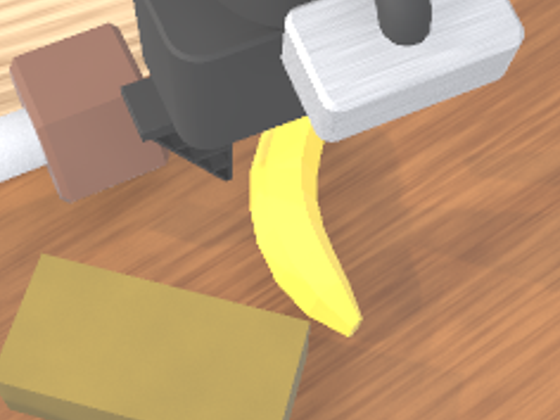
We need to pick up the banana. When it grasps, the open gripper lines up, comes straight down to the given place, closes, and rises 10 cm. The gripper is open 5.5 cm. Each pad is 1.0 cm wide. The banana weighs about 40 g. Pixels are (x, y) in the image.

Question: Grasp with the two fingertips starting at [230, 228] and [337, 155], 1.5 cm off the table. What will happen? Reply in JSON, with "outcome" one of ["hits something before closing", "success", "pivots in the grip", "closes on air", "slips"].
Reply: {"outcome": "slips"}
